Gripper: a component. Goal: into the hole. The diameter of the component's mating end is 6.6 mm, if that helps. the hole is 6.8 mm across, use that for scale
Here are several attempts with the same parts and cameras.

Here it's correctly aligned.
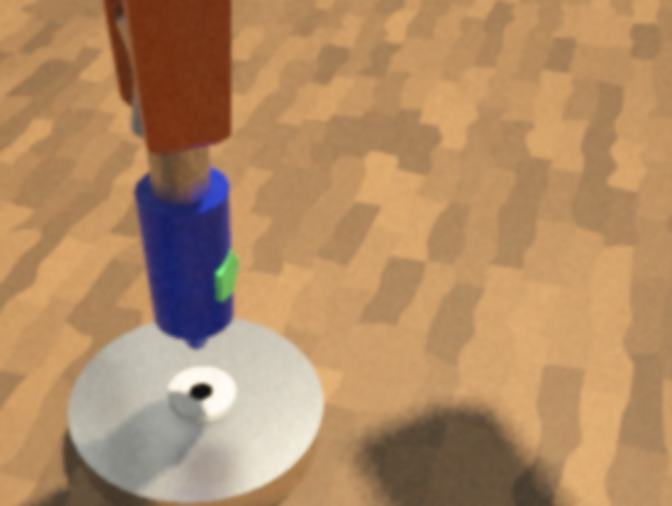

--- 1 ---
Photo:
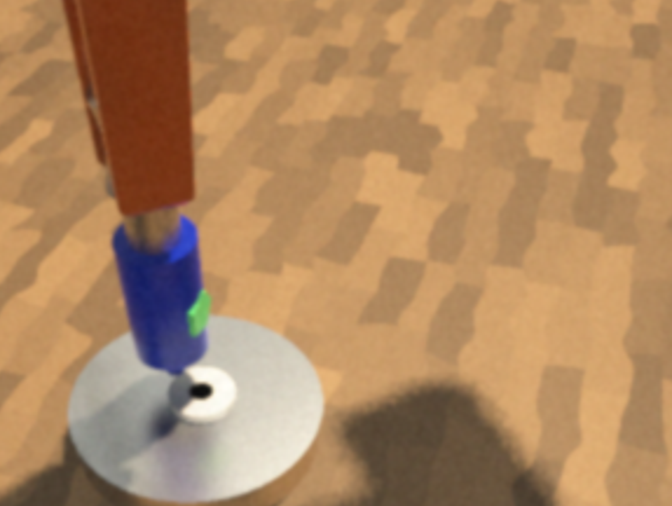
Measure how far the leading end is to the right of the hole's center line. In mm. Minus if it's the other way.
-6
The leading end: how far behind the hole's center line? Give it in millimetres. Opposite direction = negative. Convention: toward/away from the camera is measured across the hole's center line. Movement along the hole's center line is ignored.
6

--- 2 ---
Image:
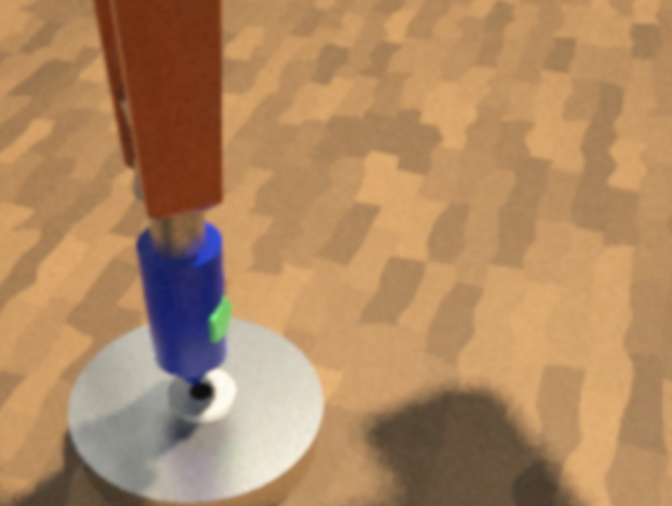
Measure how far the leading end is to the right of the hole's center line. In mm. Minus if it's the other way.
-2
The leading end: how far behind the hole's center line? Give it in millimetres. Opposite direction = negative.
3
